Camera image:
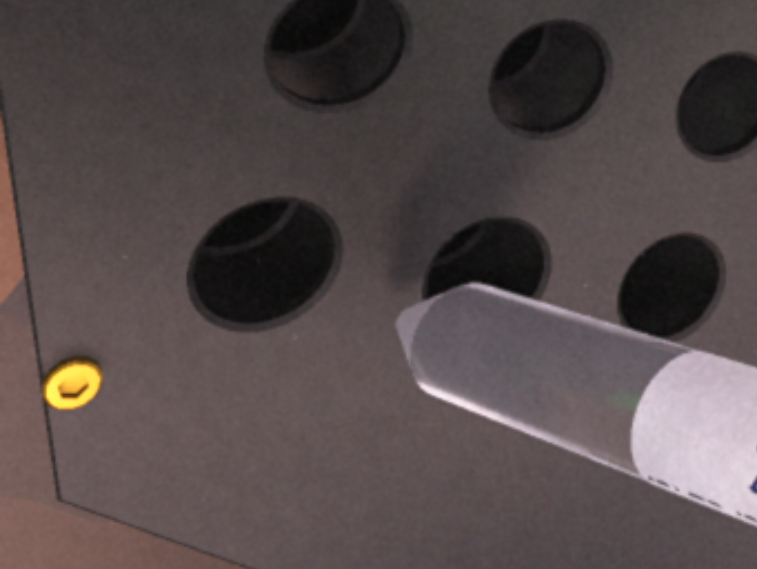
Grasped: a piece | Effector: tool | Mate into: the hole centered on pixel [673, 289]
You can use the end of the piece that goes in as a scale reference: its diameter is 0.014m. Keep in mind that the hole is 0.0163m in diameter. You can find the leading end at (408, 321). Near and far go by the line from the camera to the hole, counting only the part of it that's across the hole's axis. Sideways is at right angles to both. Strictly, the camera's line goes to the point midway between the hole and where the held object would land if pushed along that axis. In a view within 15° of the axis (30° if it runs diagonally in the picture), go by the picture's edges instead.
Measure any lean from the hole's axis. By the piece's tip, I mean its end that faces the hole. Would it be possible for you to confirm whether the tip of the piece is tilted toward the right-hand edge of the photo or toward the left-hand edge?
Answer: It is tilted toward the left-hand edge.

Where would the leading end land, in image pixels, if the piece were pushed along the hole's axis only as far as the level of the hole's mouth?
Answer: (395, 300)

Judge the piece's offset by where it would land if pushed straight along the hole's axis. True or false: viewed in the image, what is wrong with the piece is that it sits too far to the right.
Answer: False

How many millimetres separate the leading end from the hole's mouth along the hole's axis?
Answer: 7 mm

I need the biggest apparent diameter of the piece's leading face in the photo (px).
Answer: 30 px

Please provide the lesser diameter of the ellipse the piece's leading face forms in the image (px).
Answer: 22 px

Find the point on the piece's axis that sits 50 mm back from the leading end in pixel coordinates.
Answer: (649, 406)

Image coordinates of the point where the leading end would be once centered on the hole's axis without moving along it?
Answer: (691, 306)

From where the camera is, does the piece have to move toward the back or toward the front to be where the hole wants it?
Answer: back

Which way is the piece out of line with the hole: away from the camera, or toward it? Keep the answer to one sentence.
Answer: It is out of line toward the camera.

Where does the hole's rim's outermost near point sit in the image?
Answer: (645, 254)

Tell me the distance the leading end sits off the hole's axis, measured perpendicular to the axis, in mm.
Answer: 41 mm
